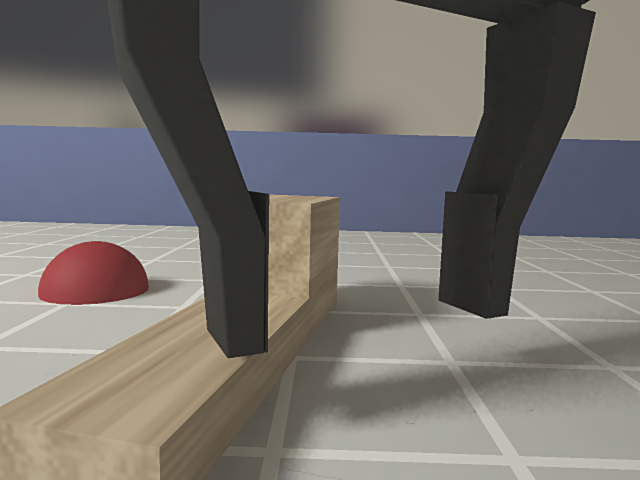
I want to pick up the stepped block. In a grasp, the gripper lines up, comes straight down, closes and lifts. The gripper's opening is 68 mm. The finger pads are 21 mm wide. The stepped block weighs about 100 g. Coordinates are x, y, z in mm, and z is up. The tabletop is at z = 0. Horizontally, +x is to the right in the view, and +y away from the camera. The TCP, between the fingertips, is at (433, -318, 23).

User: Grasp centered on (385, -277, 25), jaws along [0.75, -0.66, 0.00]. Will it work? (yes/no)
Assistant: no
